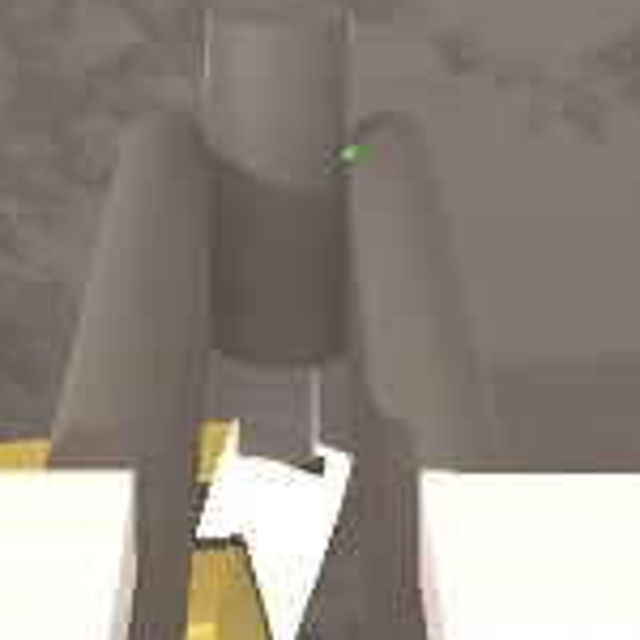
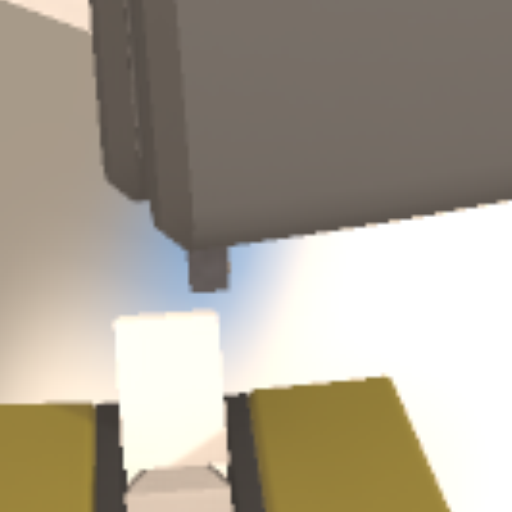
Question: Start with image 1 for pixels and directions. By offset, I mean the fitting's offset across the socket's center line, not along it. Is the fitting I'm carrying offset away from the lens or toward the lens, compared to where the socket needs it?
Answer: It's offset toward the lens.
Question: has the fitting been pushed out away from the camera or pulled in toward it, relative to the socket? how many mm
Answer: pulled in toward the camera, 3 mm
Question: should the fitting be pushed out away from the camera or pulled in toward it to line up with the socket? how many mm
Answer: pushed out away from the camera, 3 mm
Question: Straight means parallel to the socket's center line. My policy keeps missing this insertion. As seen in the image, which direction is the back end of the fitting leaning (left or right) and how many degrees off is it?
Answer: Left, 16 degrees
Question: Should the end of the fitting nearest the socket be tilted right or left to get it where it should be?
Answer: left
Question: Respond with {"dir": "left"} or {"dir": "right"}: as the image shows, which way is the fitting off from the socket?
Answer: {"dir": "left"}
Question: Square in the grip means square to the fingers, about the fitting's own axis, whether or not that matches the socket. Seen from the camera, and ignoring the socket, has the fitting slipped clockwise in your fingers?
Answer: Yes
